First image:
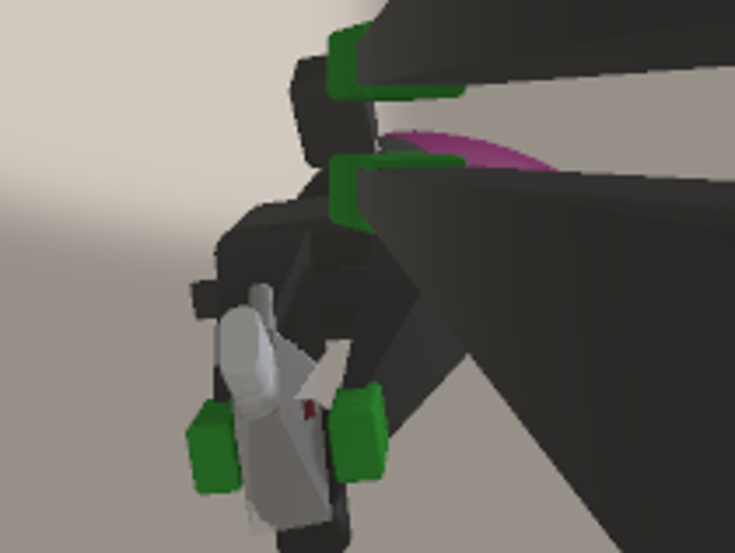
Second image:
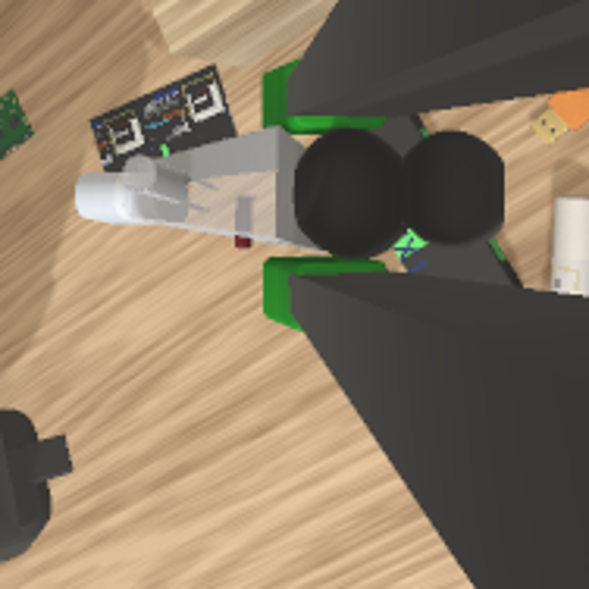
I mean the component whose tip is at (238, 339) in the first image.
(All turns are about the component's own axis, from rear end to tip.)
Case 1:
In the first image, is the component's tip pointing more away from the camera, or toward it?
Toward
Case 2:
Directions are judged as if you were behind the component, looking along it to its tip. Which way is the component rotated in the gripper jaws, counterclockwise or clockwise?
Clockwise
